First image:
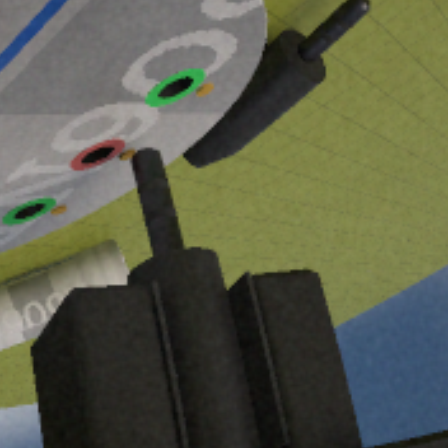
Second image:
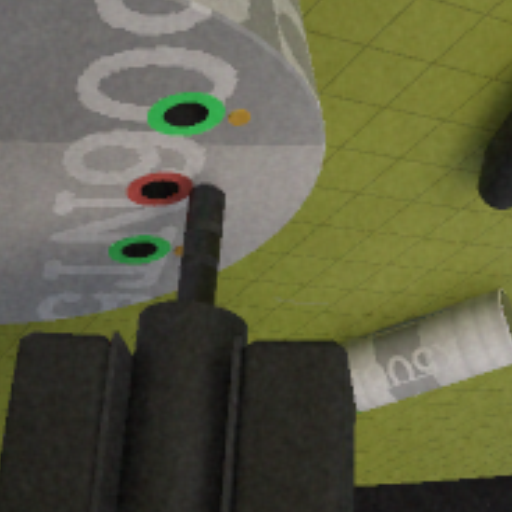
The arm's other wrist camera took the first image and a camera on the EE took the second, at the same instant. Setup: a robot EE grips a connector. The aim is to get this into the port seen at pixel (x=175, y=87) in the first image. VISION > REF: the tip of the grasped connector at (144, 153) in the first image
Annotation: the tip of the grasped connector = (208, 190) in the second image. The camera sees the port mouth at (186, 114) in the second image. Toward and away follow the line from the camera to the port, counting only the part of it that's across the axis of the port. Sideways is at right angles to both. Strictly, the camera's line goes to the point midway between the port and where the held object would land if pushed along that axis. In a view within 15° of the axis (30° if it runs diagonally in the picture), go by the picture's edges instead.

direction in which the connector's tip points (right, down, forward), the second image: [0.00, -0.79, 0.61]
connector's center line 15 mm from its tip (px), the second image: (192, 335)
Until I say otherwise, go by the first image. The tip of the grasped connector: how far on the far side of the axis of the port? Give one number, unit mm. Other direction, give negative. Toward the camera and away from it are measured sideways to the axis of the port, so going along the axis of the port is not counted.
+9.3
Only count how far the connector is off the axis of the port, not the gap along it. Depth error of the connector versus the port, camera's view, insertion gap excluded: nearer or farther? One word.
farther
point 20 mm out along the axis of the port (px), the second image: (216, 330)
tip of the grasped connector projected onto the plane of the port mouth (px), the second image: (206, 174)
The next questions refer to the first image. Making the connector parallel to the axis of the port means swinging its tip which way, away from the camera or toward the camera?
toward
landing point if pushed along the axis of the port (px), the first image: (138, 139)
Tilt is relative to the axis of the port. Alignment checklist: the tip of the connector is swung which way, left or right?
right
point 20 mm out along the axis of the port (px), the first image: (256, 266)
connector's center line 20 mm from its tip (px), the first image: (184, 323)
